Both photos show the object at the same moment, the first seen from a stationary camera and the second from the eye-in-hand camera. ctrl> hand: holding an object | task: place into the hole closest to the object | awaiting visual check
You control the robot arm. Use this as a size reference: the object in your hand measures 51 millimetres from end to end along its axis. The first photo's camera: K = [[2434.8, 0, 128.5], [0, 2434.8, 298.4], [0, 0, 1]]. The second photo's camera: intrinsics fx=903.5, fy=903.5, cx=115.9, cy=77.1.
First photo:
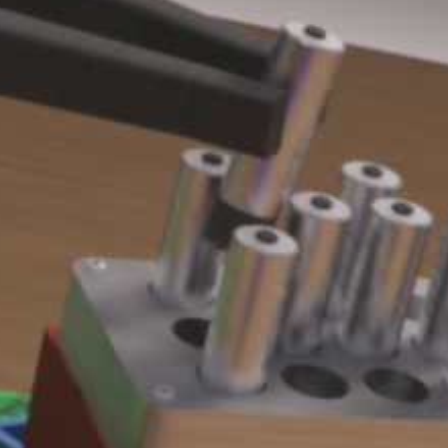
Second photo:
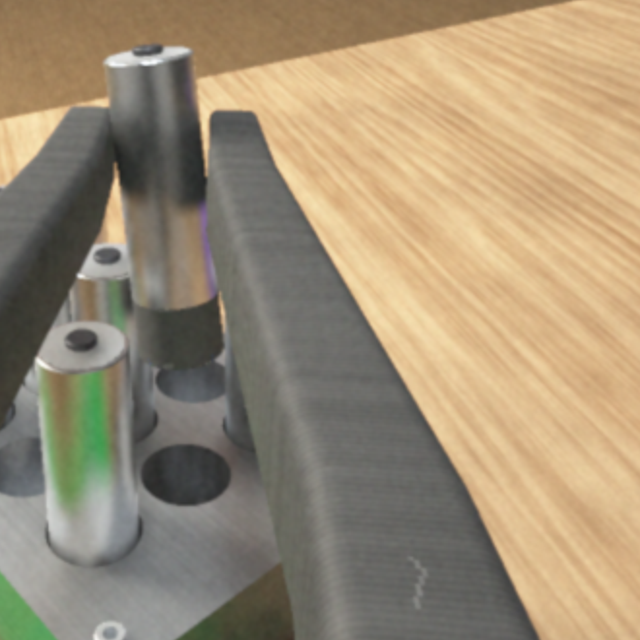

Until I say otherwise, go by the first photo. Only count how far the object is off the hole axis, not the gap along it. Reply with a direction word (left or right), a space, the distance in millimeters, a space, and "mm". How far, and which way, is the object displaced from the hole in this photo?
right 1.2 mm

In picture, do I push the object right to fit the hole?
No

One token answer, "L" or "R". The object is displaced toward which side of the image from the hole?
R

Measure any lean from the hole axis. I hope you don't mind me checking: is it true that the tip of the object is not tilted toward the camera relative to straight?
No

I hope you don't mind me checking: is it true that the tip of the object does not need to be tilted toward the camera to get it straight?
Yes

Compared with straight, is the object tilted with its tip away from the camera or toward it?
It's tilted with its tip toward the camera.

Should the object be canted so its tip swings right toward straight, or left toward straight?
Right

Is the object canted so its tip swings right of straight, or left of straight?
Left
